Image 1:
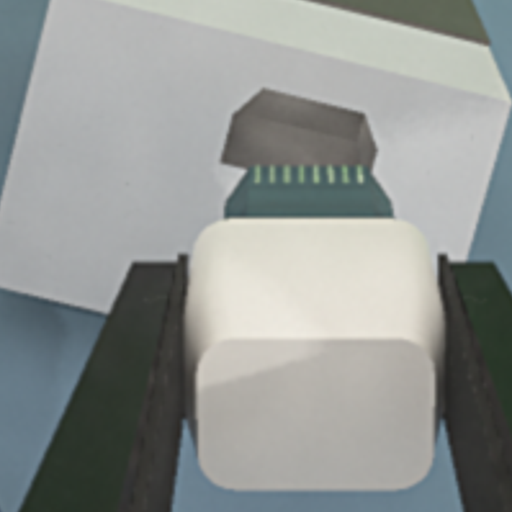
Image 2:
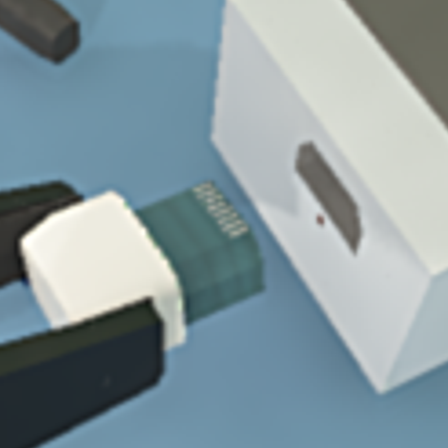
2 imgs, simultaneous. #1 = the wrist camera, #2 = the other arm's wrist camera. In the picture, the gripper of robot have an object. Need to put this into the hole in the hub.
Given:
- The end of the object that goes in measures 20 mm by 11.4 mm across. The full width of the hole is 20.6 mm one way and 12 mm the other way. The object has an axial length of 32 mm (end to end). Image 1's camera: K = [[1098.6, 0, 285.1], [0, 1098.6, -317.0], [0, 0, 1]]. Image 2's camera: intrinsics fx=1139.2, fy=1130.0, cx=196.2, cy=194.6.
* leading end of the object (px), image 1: [308, 209]
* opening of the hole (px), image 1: [303, 140]
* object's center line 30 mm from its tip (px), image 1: [315, 394]
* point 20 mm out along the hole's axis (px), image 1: [305, 226]
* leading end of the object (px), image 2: [234, 228]
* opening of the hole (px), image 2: [329, 192]
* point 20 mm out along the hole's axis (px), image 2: [225, 236]
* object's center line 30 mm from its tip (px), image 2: [65, 300]
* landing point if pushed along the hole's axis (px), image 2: [330, 188]
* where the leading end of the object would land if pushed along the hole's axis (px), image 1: [305, 132]
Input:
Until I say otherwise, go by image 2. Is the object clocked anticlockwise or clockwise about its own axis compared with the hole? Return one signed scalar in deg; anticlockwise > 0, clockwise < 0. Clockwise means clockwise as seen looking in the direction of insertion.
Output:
14.6
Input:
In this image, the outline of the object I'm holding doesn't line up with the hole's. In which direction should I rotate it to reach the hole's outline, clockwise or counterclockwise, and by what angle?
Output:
Clockwise, 14.6°.
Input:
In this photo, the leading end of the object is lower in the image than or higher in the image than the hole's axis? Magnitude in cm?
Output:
higher, 0.06 cm
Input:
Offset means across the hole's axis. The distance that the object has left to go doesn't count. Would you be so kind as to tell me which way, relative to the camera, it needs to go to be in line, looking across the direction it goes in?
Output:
Away from the camera
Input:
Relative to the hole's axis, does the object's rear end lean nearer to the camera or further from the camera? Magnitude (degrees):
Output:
0.0°
